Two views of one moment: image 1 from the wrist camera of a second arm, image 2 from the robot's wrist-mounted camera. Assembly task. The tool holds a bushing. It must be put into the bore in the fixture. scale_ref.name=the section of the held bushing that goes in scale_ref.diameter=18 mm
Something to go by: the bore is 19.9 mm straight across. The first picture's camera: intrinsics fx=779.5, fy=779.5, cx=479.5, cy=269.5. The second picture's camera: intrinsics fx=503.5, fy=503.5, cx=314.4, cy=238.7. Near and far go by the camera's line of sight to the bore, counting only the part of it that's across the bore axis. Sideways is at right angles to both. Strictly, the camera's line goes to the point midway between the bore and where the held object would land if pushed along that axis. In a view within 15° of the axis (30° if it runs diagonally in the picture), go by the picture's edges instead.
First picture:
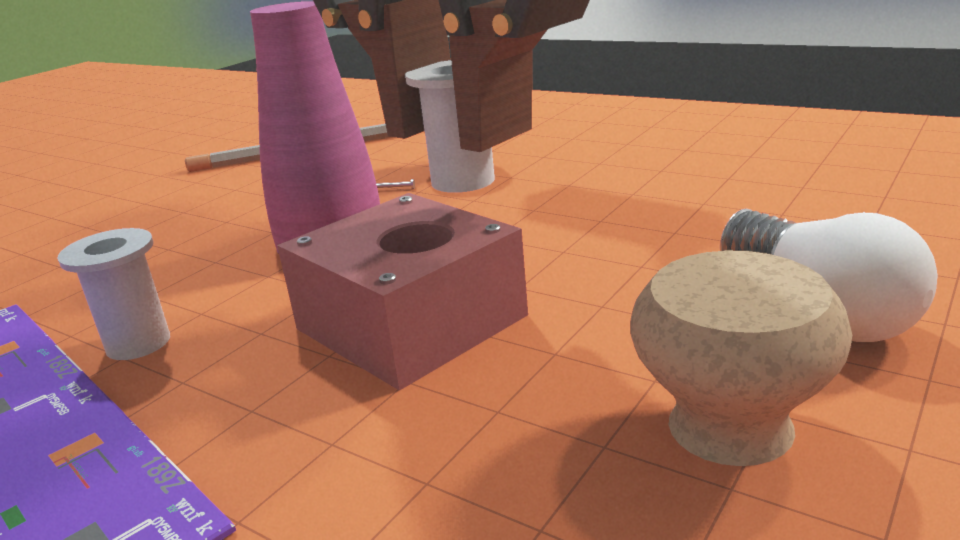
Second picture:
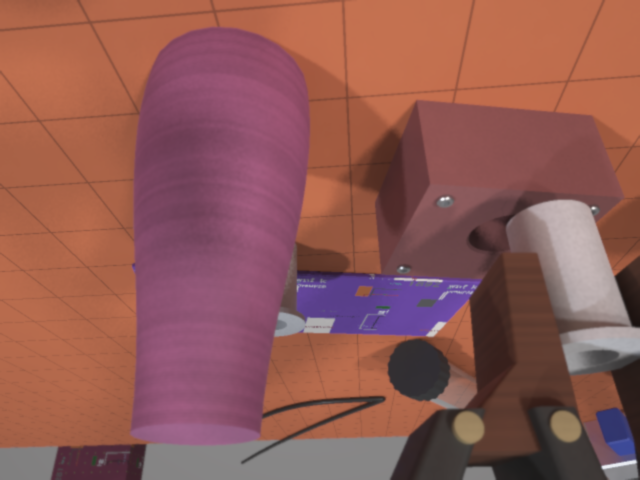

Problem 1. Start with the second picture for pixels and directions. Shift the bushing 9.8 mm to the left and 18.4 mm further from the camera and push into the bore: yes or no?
Yes. It's already straight, so go ahead.
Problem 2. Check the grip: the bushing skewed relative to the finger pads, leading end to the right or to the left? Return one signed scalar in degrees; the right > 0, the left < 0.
0
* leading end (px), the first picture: (463, 181)
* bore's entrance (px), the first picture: (415, 236)
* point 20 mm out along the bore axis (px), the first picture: (405, 166)
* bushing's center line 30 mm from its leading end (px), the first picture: (451, 74)
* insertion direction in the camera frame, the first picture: [0.09, 0.89, 0.44]
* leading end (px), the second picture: (547, 222)
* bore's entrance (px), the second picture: (506, 235)
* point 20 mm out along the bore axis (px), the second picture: (523, 304)
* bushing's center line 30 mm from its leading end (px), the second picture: (585, 351)
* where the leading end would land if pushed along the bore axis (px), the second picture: (538, 190)
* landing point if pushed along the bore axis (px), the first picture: (466, 210)
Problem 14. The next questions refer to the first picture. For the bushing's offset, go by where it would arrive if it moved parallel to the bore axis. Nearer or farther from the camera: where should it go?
nearer
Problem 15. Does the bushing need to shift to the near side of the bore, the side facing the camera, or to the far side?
near
